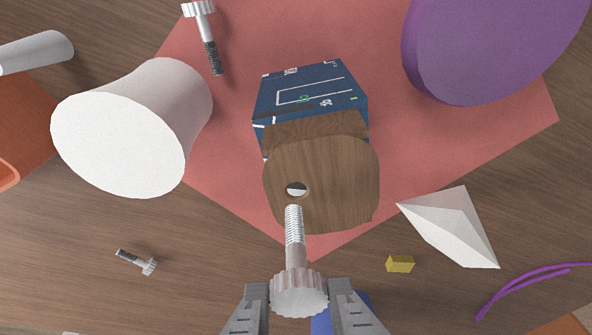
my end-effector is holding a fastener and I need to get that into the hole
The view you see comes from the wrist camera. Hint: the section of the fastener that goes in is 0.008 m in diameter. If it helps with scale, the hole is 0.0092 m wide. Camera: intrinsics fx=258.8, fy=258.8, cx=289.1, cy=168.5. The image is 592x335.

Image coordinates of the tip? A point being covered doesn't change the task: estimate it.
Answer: (293, 210)
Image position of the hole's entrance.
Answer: (297, 191)
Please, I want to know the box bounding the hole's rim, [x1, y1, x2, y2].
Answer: [287, 183, 307, 198]
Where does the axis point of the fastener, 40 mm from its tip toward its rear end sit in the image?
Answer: (298, 297)
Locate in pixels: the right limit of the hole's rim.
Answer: (307, 190)
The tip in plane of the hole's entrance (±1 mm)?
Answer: No
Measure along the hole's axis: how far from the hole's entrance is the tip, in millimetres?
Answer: 6.5 mm
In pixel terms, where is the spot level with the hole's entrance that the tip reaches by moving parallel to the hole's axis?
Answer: (293, 200)
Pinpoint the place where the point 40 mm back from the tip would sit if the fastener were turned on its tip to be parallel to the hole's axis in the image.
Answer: (296, 298)
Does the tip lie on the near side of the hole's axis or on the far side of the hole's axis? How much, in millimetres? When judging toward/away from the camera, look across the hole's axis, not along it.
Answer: Far side, 5.5 mm
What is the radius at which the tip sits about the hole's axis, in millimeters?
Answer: 5.8 mm
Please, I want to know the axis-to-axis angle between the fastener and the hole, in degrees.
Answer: 1°
